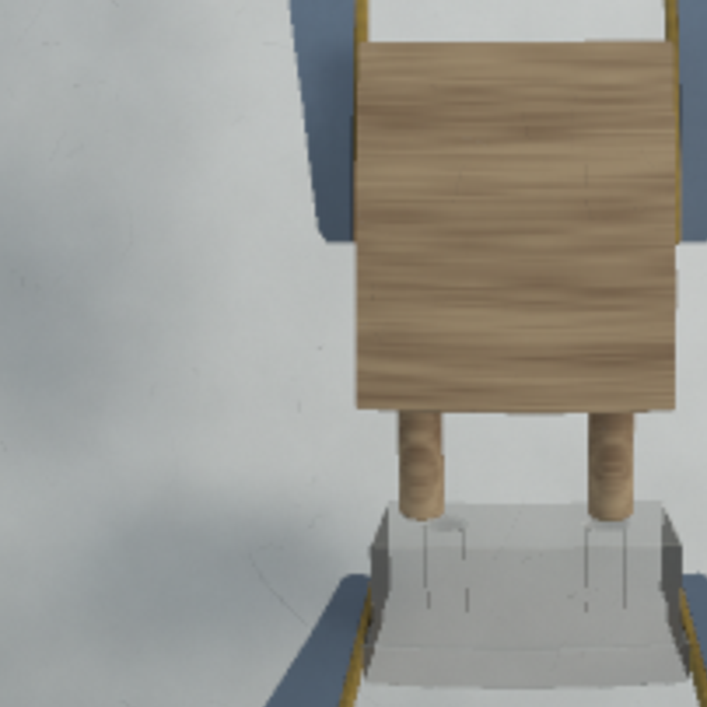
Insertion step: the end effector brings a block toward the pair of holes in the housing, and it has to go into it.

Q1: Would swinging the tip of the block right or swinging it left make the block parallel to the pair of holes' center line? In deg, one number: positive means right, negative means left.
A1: 0

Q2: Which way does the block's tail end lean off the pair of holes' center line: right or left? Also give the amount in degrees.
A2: 0°

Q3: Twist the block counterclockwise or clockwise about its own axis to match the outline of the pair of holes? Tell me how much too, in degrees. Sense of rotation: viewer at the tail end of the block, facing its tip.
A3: 1° counterclockwise
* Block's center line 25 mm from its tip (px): [515, 337]
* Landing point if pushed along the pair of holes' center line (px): [515, 576]
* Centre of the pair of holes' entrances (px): [526, 524]

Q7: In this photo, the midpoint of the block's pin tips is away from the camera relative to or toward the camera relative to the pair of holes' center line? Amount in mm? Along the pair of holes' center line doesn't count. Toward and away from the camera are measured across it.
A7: 20 mm toward
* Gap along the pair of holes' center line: 9 mm
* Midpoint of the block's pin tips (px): [515, 517]
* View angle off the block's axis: 71°
